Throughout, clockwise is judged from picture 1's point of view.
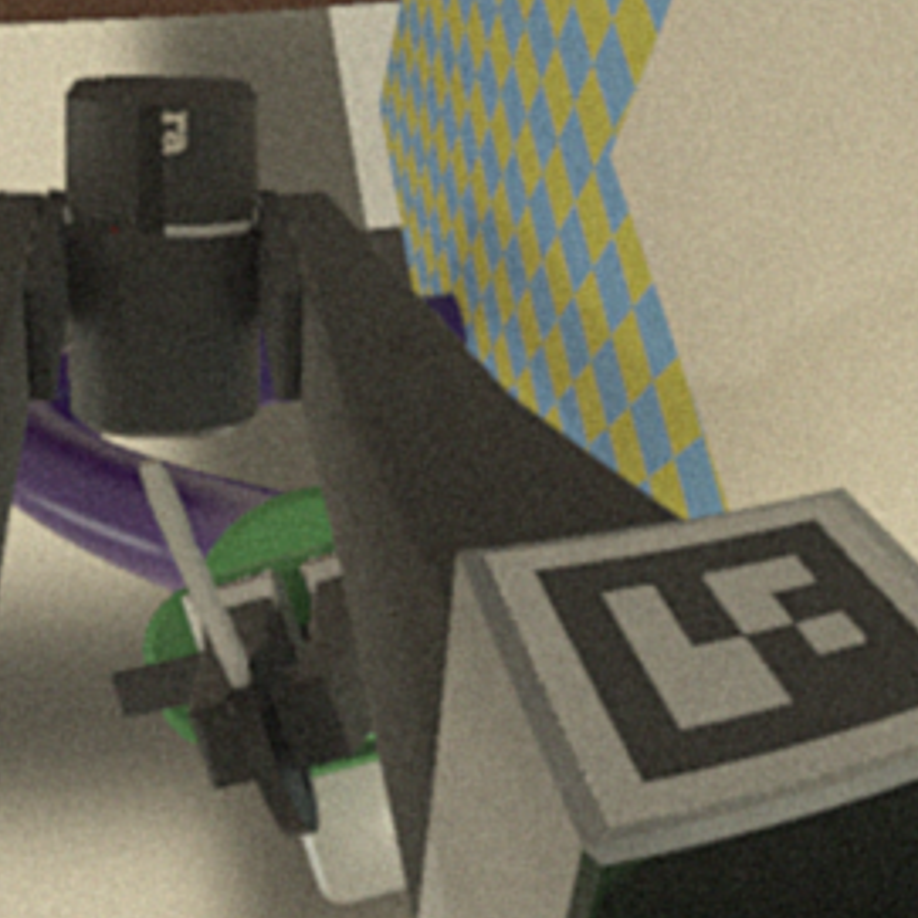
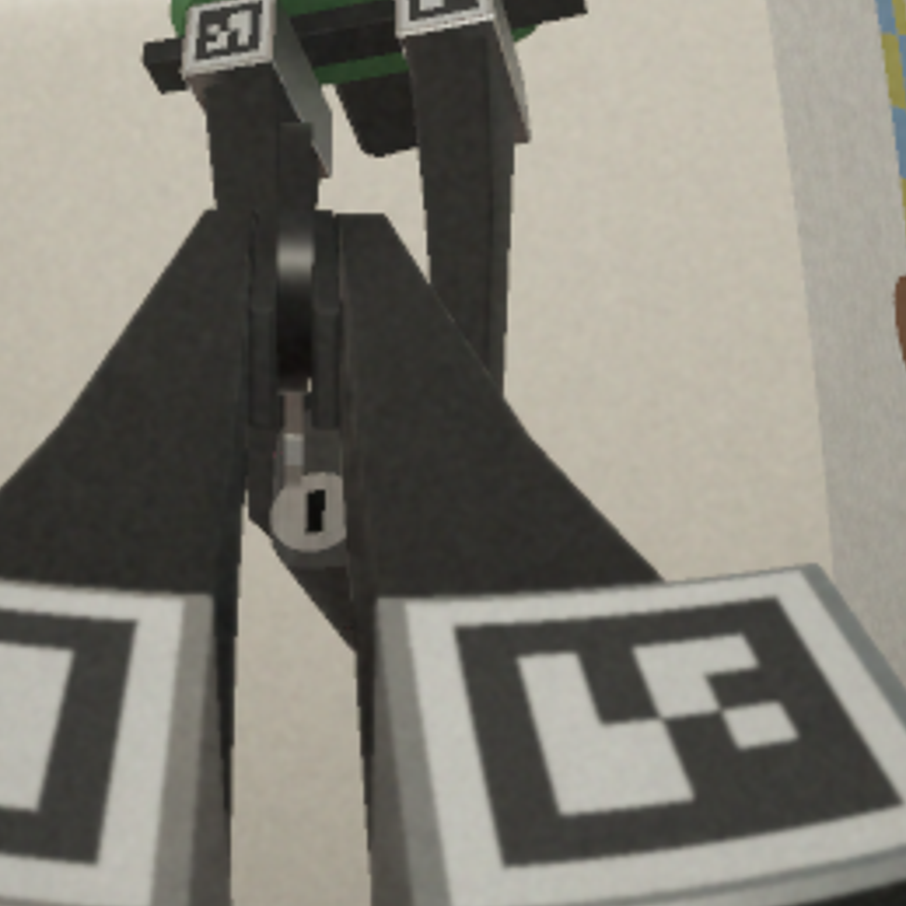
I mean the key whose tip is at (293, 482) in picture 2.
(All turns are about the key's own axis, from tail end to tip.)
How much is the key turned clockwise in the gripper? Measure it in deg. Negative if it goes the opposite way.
0
